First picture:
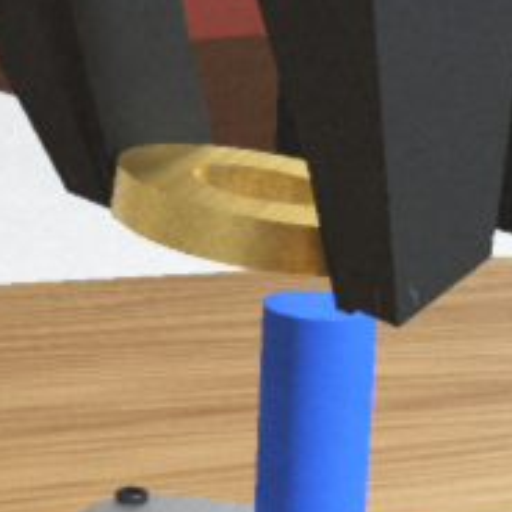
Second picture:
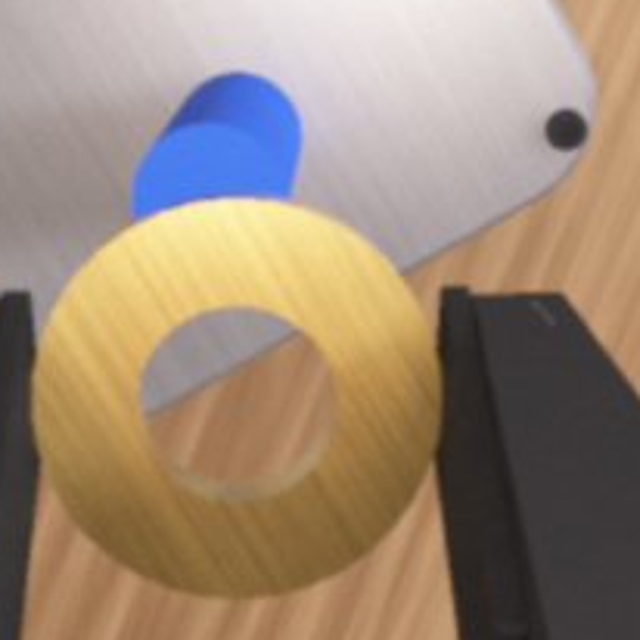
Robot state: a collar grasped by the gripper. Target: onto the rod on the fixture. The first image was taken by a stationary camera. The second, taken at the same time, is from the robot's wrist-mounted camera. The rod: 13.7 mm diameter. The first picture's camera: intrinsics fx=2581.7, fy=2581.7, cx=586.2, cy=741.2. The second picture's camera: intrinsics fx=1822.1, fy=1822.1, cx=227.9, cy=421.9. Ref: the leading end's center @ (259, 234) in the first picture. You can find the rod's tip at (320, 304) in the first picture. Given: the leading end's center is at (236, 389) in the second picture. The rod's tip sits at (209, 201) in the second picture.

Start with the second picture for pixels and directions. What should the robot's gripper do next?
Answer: Tilt the collar's rear end 5 degrees left and 4 degrees down in the image, pivoting on its leading end. Shift the collar 3.2 mm left and 14.0 mm up in the image. Then slide it straight on.
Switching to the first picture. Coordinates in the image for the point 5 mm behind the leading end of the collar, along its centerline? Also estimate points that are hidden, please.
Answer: (265, 191)
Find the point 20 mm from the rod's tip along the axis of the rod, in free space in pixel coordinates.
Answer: (328, 137)
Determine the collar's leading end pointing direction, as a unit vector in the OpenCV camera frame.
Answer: [-0.20, 0.90, 0.39]
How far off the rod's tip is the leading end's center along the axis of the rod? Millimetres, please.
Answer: 10.9 mm
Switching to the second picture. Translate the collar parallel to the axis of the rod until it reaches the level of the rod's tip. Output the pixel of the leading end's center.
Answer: (244, 354)
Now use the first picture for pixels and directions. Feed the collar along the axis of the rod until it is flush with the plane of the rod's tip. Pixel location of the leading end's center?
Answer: (255, 328)
